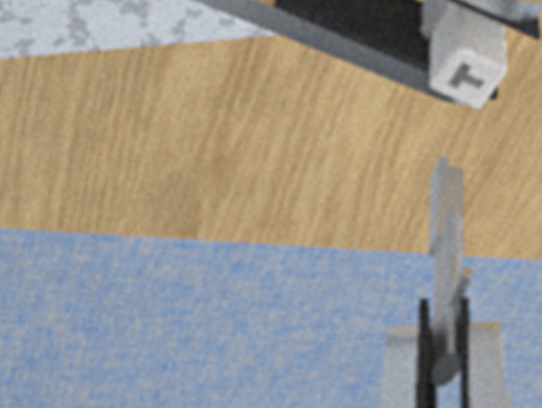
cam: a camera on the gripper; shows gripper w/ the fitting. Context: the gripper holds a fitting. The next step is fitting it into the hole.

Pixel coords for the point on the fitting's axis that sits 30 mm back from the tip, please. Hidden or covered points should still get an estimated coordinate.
[446, 346]
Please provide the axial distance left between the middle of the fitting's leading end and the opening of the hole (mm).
4 mm
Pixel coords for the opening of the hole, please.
[468, 79]
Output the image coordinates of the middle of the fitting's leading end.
[448, 169]
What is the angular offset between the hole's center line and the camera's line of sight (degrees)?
36.8 deg
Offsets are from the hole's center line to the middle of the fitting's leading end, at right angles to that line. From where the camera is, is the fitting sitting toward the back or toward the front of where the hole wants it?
back
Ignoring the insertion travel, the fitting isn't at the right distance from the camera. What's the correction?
Bring it closer to the camera.
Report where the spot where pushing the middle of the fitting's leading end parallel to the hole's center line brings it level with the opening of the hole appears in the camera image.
[449, 151]
